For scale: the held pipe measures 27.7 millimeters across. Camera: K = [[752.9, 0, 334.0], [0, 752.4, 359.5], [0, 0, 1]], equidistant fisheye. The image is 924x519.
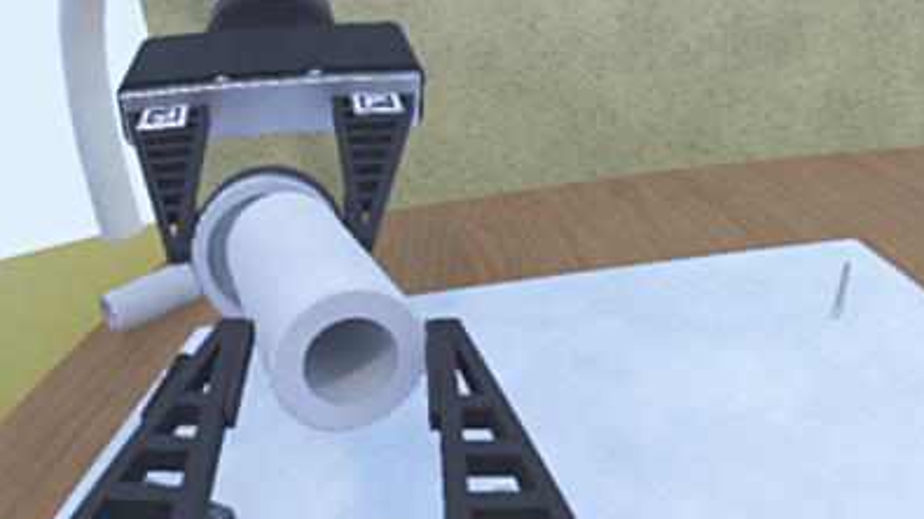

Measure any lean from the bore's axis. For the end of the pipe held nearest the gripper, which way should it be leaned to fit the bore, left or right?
left

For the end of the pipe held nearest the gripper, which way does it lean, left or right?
right

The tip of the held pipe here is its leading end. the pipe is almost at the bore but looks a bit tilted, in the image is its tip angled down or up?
its tip is angled up.

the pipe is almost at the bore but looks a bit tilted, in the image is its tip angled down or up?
its tip is angled up.

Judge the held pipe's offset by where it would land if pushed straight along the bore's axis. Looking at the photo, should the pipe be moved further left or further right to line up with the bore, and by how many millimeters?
Further left, 4.2 mm

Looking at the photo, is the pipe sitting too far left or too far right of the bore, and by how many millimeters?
Too far right, 4.2 mm

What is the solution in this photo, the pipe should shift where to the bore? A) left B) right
A

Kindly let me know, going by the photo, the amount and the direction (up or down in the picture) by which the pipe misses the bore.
Up, 3.2 mm
